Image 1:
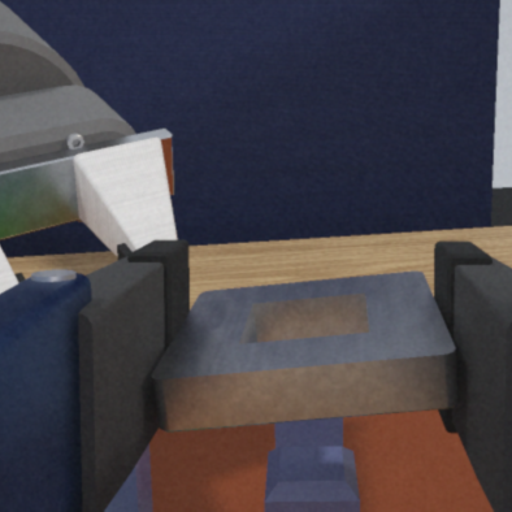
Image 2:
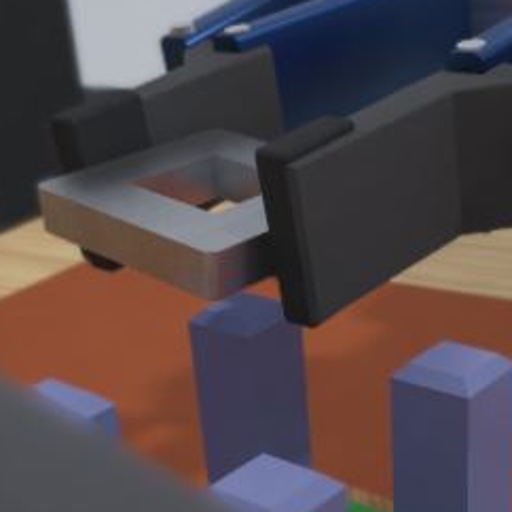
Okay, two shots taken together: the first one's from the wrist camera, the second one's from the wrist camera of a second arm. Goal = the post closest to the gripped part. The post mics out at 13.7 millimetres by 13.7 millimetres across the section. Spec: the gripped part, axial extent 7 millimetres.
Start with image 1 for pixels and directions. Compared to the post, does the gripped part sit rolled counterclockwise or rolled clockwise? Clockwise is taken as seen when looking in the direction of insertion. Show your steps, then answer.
Across its lower end, its midline runs from (185, 373) to (440, 351)
Matched to the post, that would run from (184, 376) to (440, 349)
So it's rolled about 3° clockwise
=> Clockwise
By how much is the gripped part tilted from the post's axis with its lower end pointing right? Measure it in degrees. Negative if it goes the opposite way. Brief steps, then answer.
Lower end at (311, 362)
10 mm back along its center line: (304, 299)
If it were straight, that would be at (311, 300)
The difference has a component of 6.7 px left
At about 6.66 px/mm, that's 6.7 / 6.66 = 1.0 mm
Its tail end leans asin(1.0 / 10) = 6° that way, so its lower end points right
=> 6
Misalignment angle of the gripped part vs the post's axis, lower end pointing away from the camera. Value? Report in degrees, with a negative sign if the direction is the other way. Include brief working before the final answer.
If it were straight, the gripped part would be seen about 66° from end-on
It's seen about 68° from end-on
Its tail end leans 68 - 66 = 2° away from the camera, so its lower end points towards the camera
=> -2
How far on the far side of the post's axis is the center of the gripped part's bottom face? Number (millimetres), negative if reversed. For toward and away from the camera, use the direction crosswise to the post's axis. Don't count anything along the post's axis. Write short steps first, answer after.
Image 1: lower end at (311, 362), post at (311, 463)
Image 2: lower end at (216, 227), post at (243, 305)
Let g be the gap along the axis, d the offset away from image 1's camera, and s the offset to the right in image 1
s ≈ 0.2 mm
In image 1 it looks 14.5 mm out along the axis: 0.86 g + 0.51 d = 14.5
In image 2 it looks 12.5 mm out along the axis: 0.94 g - 0.25 d + 0.25 s = 12.5
Solving: g = 14.4 mm, d = 4.2 mm
=> 4.2
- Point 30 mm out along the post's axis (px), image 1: (309, 272)
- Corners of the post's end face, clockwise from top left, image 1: (280, 446), (341, 446), (345, 480), (278, 481)
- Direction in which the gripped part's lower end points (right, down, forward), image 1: [0.11, 0.98, 0.17]
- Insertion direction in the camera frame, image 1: [0.01, 0.98, 0.20]
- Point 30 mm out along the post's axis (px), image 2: (225, 121)
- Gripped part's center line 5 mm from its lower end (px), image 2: (214, 196)
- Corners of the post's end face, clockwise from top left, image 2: (202, 308), (241, 291), (283, 301), (245, 320)
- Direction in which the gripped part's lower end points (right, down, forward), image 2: [-0.02, 0.82, 0.57]
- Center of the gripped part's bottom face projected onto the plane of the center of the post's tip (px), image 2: (226, 312)
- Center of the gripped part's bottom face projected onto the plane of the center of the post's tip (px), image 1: (312, 449)
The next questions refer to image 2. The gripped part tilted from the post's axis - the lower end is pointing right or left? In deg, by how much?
3° left
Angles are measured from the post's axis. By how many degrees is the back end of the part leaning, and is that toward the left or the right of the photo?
3°, toward the right.
